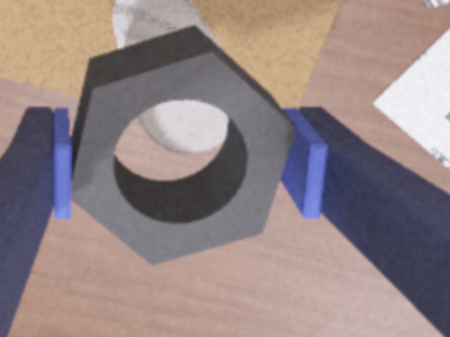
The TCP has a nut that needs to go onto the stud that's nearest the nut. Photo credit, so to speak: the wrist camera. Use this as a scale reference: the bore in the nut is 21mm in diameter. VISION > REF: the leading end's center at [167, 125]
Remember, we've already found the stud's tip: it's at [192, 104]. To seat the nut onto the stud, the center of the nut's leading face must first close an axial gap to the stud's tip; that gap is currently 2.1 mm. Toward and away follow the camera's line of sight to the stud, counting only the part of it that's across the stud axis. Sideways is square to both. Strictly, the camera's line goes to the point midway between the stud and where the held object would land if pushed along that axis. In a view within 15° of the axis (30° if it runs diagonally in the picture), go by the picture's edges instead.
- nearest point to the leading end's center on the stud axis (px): [194, 108]
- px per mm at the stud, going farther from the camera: 5.3
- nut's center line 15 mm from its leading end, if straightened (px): [178, 158]
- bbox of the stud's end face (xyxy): [140, 55, 243, 151]
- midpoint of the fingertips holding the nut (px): [173, 140]
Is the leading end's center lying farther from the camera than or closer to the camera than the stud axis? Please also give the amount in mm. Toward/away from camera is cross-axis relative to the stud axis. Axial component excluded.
farther, 1.1 mm
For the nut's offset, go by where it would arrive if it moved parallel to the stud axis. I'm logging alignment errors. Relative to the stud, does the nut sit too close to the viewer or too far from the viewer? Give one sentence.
It sits too far from the viewer.
